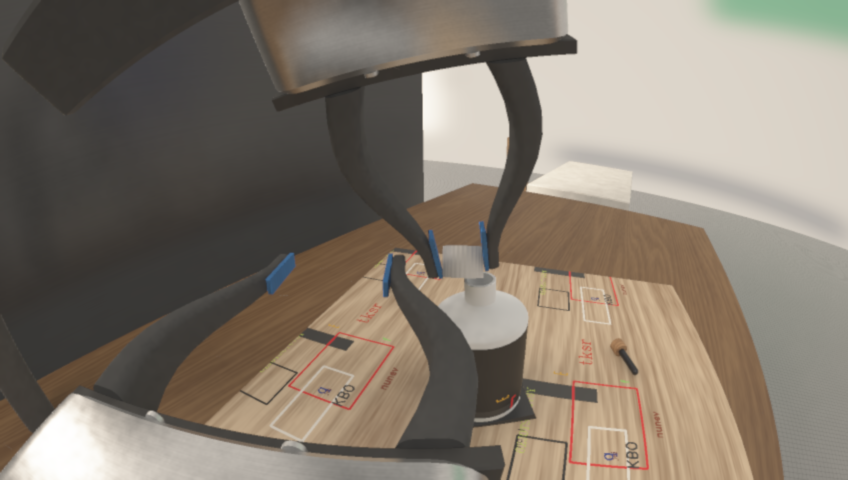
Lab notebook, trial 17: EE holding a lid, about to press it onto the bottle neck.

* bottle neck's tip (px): [480, 278]
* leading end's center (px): [462, 277]
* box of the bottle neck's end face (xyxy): [463, 271, 496, 287]
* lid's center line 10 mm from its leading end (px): [463, 260]
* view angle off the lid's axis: 87°
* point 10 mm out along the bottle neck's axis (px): [479, 264]
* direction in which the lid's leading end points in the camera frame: [-0.02, 1.00, -0.02]
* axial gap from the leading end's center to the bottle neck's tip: 5 mm
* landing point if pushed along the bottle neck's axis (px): [463, 285]
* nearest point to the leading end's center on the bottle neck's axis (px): [479, 271]
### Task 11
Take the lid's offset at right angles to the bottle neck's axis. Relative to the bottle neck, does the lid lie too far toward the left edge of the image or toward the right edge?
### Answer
It lies too far toward the left edge.
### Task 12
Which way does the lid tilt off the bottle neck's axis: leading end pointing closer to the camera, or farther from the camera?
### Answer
closer
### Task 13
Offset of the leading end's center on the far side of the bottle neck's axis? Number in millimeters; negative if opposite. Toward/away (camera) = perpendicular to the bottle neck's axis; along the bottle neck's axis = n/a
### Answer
-7
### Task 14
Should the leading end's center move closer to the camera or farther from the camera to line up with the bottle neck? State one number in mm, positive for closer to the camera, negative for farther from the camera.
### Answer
-7
